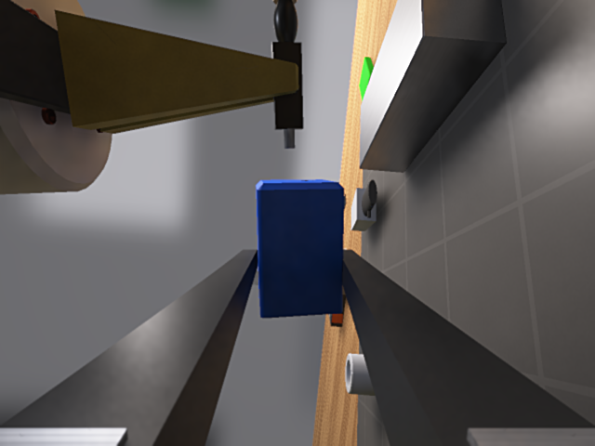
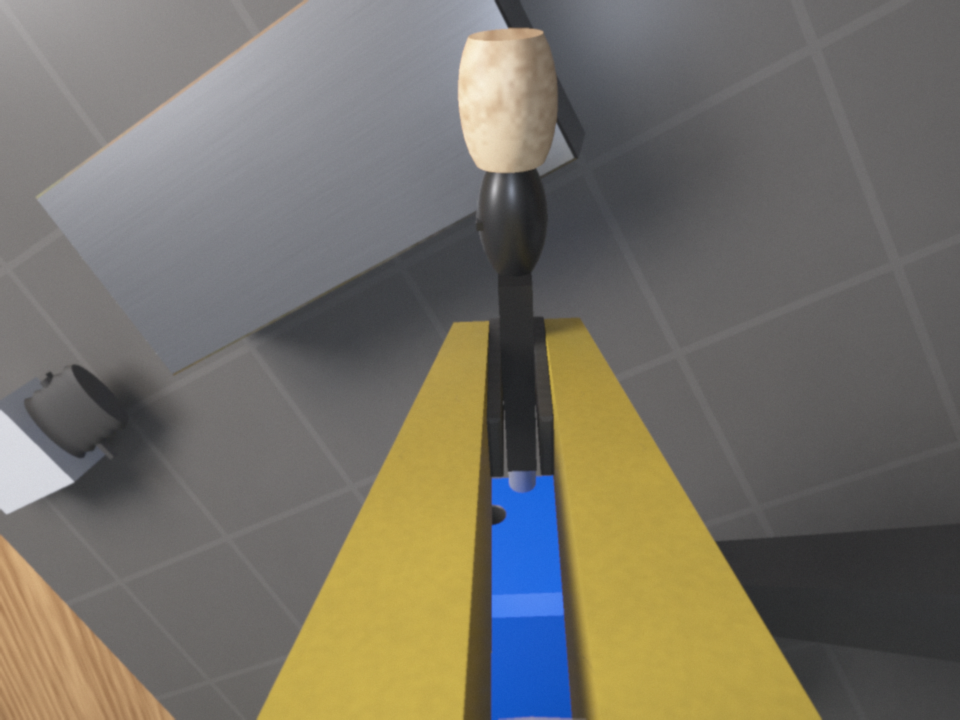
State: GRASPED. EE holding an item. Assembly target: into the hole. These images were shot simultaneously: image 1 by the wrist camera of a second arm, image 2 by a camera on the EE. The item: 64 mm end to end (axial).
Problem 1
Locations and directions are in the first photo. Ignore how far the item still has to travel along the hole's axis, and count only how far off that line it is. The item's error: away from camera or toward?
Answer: Toward the camera.

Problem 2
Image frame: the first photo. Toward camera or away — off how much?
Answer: 7 mm toward the camera.

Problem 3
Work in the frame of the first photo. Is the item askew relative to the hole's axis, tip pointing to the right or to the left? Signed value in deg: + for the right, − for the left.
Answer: 1

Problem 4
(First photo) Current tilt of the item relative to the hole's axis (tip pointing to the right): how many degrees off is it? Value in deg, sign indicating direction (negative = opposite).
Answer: 1

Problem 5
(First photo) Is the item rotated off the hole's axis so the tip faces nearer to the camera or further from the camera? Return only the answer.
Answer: Further
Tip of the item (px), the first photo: (289, 148)
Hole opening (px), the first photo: (305, 180)
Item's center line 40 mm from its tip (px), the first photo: (286, 32)
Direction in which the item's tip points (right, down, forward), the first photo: [0.03, 0.98, 0.20]
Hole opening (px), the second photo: (491, 514)
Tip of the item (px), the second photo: (522, 484)
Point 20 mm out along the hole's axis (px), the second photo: (481, 419)
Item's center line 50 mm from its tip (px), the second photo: (510, 161)
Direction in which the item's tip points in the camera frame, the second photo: [0.06, 0.85, 0.53]
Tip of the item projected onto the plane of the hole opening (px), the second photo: (527, 542)
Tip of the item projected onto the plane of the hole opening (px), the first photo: (289, 181)

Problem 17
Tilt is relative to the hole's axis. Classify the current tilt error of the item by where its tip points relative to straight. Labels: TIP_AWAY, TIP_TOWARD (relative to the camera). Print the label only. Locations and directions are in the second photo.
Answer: TIP_AWAY

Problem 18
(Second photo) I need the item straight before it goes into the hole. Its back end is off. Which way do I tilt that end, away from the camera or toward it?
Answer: Away from the camera.

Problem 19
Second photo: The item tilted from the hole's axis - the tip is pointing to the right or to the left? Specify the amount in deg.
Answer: Left, 2°

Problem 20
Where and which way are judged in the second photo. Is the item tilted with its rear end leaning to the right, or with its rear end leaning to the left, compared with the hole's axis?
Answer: Right
